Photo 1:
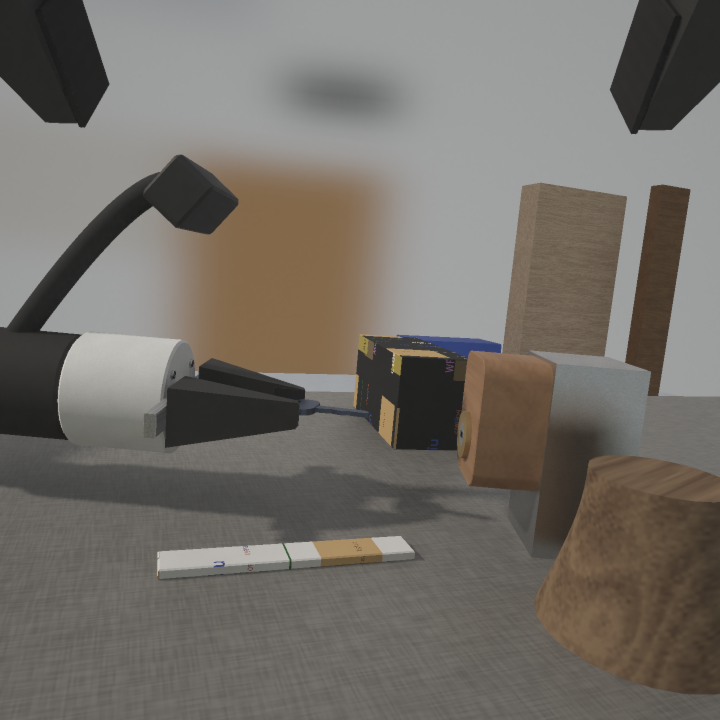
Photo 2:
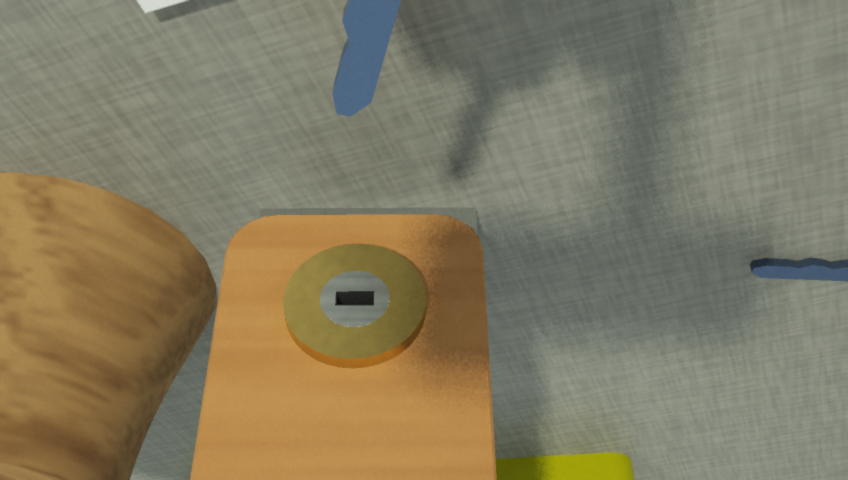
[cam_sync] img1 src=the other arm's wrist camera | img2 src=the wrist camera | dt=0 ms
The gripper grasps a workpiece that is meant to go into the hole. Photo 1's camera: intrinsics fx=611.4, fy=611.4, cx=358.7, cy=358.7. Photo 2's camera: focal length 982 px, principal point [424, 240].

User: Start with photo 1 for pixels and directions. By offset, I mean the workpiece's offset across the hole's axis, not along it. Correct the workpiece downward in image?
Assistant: Yes

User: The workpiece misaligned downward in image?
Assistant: No

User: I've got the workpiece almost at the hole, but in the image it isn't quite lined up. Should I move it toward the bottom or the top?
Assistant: bottom

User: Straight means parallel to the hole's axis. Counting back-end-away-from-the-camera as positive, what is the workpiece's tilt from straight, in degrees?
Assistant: 15 degrees

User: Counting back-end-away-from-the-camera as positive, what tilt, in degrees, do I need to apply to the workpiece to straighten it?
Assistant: -15 degrees

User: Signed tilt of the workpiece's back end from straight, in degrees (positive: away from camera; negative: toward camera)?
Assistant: +15°

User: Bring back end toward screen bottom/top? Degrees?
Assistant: Toward screen bottom, 2°

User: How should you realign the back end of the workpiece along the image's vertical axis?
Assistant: Tilt it down
